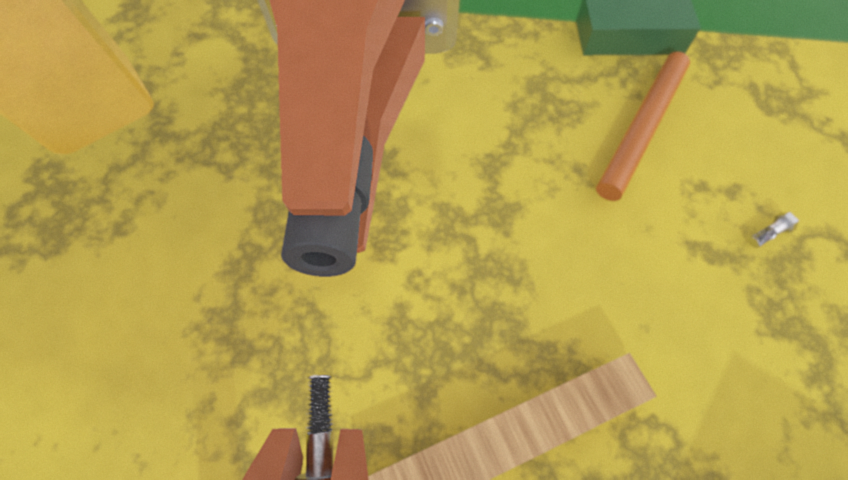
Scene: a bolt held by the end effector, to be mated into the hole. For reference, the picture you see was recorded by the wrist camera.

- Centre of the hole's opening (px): (318, 261)
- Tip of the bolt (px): (320, 375)
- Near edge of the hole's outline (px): (319, 253)
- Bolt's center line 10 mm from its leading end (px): (319, 433)
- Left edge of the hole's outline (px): (301, 259)
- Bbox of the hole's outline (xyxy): [301, 253, 336, 269]
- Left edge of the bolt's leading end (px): (306, 376)
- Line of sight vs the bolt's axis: 89°
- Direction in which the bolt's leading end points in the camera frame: [-0.05, -0.96, 0.26]
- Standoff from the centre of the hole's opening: 15 mm
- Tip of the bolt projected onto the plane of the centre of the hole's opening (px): (328, 298)
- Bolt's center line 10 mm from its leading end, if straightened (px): (313, 432)

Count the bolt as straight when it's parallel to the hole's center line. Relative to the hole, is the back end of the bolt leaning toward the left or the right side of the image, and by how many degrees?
Toward the right side, 7 degrees

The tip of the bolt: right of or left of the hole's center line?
Right

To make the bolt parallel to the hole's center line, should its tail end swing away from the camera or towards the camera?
Towards

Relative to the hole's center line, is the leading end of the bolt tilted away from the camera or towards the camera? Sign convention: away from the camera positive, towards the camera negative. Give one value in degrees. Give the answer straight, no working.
-13

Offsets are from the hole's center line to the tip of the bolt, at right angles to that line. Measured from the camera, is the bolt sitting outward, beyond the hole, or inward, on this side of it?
Outward

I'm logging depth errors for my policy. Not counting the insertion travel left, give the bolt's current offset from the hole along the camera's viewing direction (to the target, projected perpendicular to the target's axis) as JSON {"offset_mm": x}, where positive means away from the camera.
{"offset_mm": 16}
